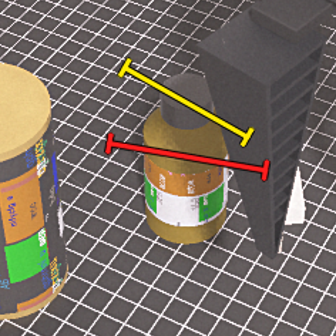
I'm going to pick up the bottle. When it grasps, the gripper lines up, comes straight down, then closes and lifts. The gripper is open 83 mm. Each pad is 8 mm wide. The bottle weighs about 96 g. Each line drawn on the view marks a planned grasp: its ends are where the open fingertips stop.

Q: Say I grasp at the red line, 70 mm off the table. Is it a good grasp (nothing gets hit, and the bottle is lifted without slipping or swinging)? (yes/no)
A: no
